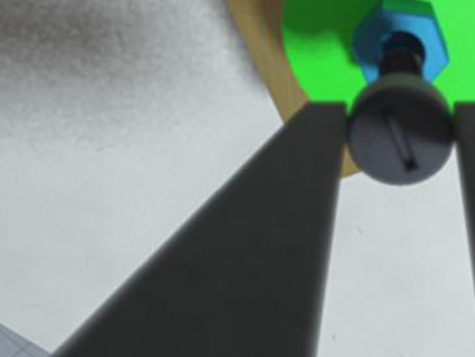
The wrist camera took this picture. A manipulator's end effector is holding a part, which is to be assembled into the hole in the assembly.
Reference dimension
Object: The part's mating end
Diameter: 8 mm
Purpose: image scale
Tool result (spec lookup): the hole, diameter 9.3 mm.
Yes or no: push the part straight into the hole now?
Yes. It's lined up and straight, so slide it straight in.

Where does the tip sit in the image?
(400, 69)

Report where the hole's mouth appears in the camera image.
(400, 55)

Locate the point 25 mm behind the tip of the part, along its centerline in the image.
(400, 127)

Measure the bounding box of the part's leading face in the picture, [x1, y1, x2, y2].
[378, 48, 423, 90]

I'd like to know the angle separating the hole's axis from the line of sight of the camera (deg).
18.3°

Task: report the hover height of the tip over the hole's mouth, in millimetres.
7.1 mm

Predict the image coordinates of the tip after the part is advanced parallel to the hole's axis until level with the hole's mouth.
(400, 56)

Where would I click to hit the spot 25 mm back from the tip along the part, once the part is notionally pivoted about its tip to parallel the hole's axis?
(400, 127)

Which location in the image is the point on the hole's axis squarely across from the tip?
(400, 68)
